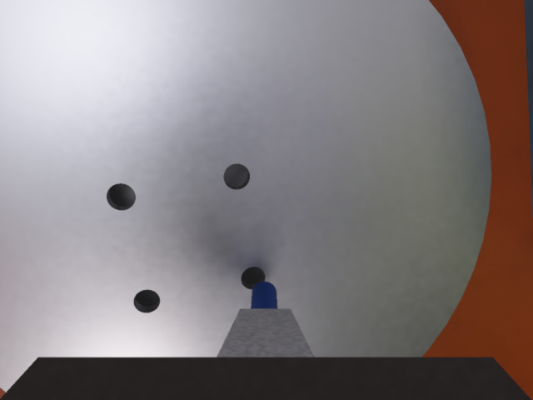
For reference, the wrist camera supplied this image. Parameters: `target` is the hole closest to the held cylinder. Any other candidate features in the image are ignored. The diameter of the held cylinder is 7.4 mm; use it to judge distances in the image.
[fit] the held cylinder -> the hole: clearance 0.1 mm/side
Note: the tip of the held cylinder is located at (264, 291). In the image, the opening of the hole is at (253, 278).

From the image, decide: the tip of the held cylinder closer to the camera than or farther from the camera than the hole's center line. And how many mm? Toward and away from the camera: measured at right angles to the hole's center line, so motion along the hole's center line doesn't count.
farther, 2.7 mm
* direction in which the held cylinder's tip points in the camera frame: [0.00, -0.24, 0.97]
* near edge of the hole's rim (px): (249, 267)
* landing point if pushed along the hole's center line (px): (261, 283)
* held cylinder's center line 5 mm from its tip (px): (264, 299)
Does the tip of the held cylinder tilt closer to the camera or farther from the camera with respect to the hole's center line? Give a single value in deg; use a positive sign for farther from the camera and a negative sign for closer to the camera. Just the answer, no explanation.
3.9
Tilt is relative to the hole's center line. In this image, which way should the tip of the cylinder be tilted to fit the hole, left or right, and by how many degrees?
Left, 10.5 degrees
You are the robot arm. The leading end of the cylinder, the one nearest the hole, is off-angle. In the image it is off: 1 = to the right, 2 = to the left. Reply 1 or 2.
1
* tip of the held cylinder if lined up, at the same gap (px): (256, 285)
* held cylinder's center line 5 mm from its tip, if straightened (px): (267, 299)
